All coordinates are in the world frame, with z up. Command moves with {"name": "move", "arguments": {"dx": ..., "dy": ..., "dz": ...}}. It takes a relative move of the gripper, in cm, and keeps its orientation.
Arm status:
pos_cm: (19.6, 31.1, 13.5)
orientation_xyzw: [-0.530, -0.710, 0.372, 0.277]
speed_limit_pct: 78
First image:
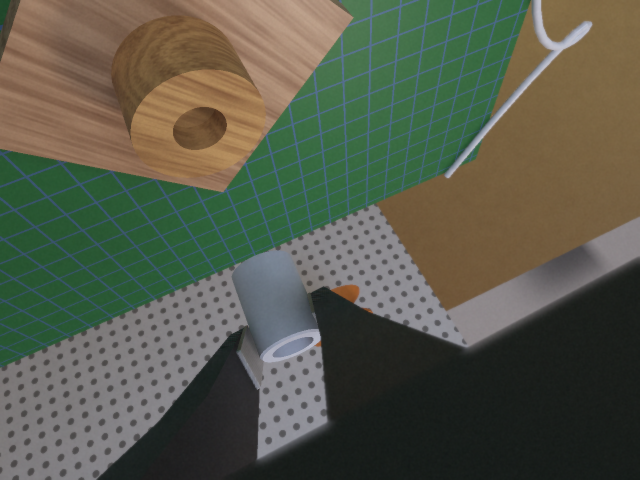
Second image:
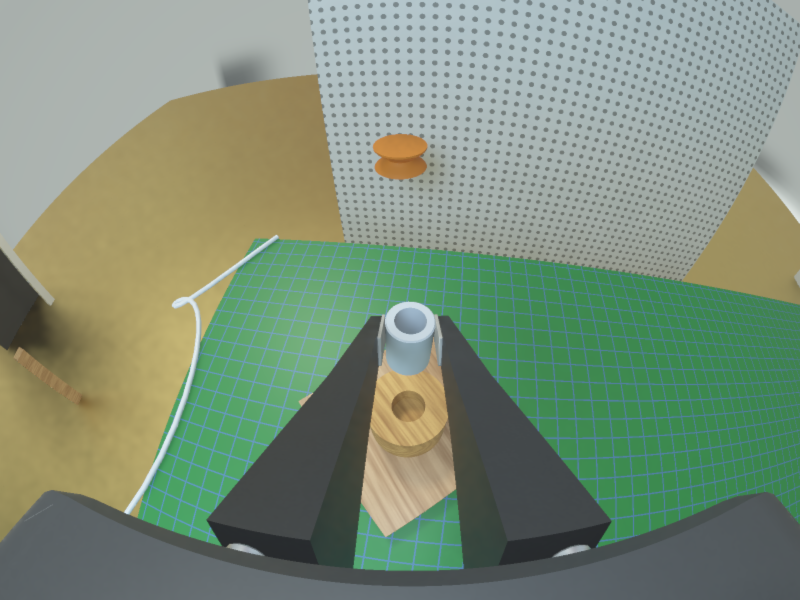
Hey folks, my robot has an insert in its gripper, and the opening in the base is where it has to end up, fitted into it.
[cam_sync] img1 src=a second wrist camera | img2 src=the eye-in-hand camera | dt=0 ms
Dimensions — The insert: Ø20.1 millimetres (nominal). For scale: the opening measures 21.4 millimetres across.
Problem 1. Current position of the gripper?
(19.6, 31.1, 13.5)
